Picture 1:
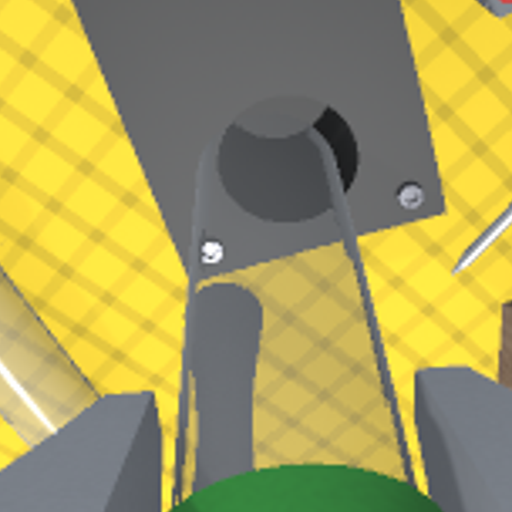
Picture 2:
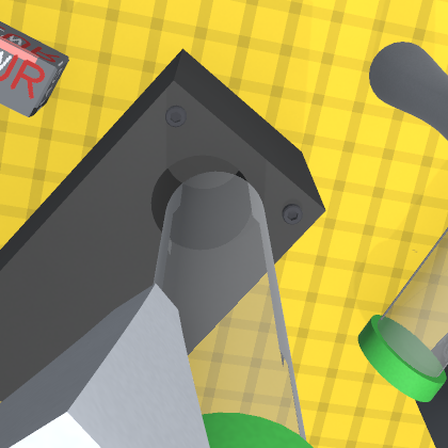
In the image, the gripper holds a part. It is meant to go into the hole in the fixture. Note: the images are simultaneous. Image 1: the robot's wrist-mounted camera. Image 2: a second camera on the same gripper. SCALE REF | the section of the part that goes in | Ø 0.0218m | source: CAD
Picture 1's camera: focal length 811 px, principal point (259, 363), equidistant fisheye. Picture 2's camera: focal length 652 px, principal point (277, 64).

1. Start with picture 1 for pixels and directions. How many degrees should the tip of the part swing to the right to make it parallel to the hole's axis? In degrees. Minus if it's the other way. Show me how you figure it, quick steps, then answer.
Tip at (267, 175)
50 mm back along its center line: (284, 376)
If it were straight, that would be at (289, 378)
The difference has a component of 4.5 px to the left
At about 9.52 px/mm, that's 4.5 / 9.52 = 0.5 mm
Its rear end leans asin(0.5 / 50) = 1° that way, so its tip points to the right
Answer: -1
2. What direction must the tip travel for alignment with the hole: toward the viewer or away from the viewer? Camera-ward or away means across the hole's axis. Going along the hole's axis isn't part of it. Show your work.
Picture 1: tip at (267, 175), hole at (288, 161)
Picture 2: tip at (215, 216), hole at (202, 203)
Let g be the gap along the axis, d the offset away from picture 1's camera, and s the offset to the right in picture 1
s ≈ -3.6 mm
In picture 1 it looks 1.6 mm out along the axis: 0.41 g + 0.91 d + 0.03 s = 1.6
In picture 2 it looks 2.8 mm out along the axis: 0.39 g - 0.61 d - 0.69 s = 2.8
Solving: g = 2.2 mm, d = 0.9 mm
Answer: Toward
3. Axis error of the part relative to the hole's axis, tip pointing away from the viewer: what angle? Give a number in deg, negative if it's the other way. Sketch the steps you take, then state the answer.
If it were straight, the part would be seen about 25° from end-on
It's seen about 25° from end-on
Its rear end leans 25 - 25 = 0°
Answer: 0
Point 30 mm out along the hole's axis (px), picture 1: (304, 258)
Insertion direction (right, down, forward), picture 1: [-0.04, -0.62, 0.78]
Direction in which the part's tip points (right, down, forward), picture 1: [-0.03, -0.62, 0.79]
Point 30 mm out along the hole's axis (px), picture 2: (198, 270)
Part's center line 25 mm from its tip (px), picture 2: (215, 274)
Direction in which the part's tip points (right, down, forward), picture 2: [-0.10, -0.20, 0.98]
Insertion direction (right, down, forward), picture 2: [-0.09, -0.19, 0.98]
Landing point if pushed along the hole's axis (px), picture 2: (215, 212)
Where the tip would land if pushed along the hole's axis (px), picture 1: (266, 169)
